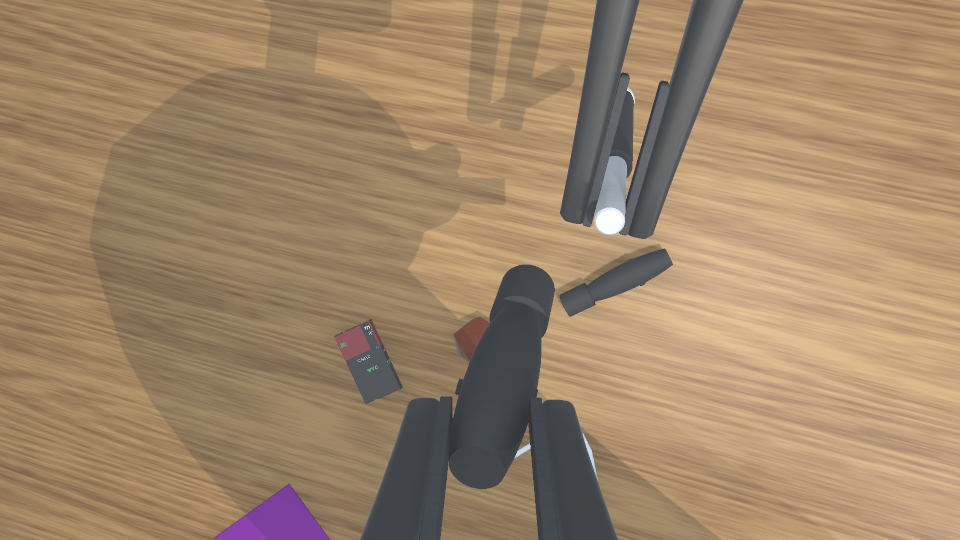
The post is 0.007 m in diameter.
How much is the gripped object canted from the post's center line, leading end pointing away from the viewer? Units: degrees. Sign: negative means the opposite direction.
1

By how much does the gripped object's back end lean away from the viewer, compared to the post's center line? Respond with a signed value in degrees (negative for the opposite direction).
-1

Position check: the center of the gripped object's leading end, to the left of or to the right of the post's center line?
Left

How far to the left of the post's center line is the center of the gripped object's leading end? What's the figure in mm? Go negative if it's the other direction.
16

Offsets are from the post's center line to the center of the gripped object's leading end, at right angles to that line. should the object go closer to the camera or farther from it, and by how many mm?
closer to the camera, 20 mm

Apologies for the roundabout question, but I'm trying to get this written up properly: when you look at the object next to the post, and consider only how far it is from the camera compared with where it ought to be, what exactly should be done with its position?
Move it closer to the camera

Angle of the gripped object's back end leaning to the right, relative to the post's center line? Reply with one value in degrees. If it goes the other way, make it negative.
0

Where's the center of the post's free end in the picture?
[609, 222]

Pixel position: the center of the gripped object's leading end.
[527, 287]

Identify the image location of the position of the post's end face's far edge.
[606, 233]

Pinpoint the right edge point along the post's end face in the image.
[622, 224]

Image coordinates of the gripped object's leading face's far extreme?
[524, 310]

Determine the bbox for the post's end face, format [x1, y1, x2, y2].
[596, 210, 622, 233]

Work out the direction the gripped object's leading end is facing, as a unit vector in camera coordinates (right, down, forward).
[0.20, -0.47, 0.86]

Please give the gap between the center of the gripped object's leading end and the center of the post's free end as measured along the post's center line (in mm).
3

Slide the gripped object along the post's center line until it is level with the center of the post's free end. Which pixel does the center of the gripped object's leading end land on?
[529, 281]

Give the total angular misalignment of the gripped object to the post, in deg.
1
